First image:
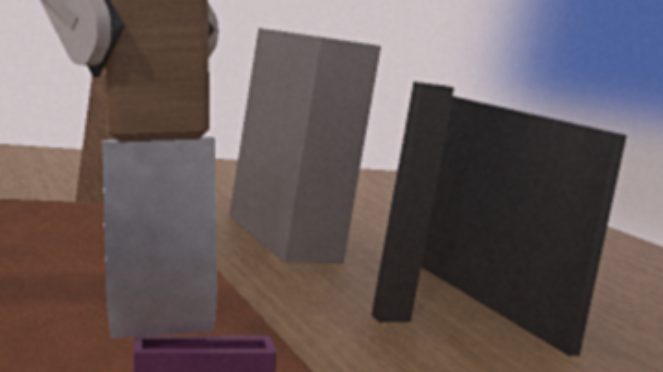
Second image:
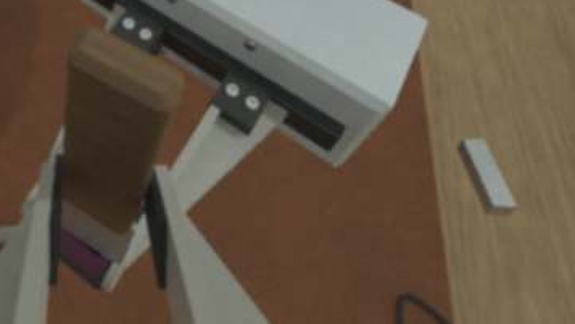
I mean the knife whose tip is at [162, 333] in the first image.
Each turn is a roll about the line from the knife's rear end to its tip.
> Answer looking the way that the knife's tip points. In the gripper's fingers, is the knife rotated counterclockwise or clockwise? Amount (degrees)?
Clockwise, 29°
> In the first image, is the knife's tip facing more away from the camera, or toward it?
Away
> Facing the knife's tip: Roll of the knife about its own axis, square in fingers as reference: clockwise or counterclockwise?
Counterclockwise
